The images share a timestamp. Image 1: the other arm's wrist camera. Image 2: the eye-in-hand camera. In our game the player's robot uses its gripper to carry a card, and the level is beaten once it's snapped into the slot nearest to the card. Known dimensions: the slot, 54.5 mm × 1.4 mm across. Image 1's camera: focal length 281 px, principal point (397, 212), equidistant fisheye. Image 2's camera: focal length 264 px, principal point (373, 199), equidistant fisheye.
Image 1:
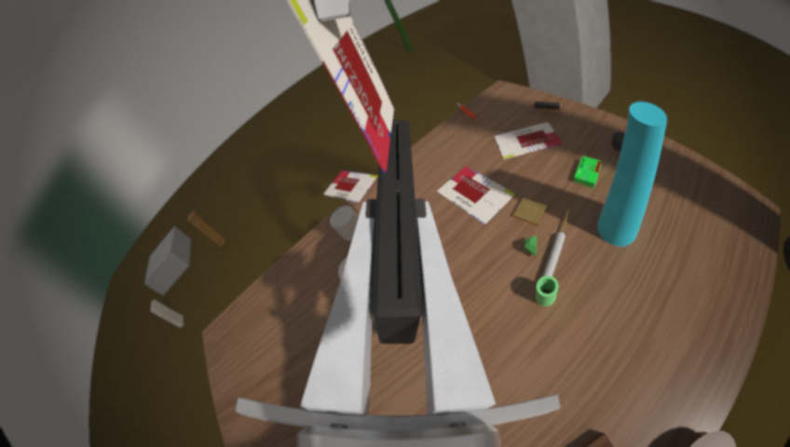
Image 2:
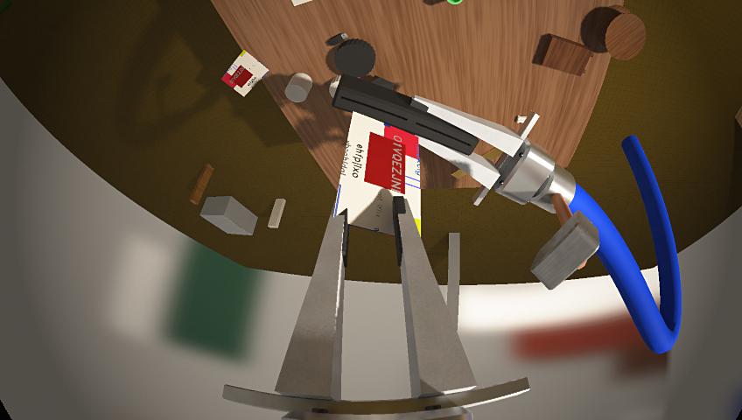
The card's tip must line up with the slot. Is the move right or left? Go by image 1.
right
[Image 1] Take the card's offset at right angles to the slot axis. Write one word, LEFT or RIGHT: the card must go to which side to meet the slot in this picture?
RIGHT
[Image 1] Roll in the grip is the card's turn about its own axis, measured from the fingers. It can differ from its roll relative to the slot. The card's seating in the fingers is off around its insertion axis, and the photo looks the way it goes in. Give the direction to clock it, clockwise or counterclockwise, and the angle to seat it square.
counterclockwise, 25°
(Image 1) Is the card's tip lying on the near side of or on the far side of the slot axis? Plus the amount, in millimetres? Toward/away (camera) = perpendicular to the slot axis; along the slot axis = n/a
10.7 mm to the near side
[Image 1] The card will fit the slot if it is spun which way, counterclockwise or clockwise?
counterclockwise
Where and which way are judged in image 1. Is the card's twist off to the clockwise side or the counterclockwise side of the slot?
clockwise
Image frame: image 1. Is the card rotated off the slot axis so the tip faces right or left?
right
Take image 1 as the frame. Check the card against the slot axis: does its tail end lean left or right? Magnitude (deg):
20 degrees left
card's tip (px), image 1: (389, 136)
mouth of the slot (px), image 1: (397, 147)
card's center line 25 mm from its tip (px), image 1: (370, 96)
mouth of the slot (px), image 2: (374, 108)
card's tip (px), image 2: (386, 124)
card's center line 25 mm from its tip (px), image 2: (385, 149)
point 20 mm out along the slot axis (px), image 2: (375, 118)
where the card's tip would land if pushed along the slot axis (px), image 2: (385, 117)
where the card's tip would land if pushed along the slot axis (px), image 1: (390, 158)
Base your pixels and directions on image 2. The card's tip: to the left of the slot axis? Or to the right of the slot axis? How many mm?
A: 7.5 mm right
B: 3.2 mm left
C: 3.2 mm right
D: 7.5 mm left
A
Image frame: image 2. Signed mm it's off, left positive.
-7.5 mm
